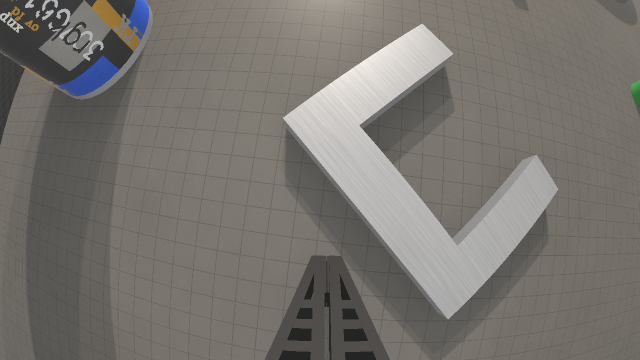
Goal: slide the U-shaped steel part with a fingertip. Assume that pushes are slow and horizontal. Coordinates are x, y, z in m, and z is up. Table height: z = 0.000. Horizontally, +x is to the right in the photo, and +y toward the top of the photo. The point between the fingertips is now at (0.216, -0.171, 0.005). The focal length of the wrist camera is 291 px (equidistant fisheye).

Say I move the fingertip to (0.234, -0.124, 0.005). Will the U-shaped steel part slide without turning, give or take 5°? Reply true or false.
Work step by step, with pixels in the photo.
The push goes from (326, 263) to (373, 141).
In the photo, it goes mostly up.
The center of mass is at (425, 170).
The push's line passes left of the center of mass.
Pushing up, left of the center of mass, turns it clockwise.
Answer: false
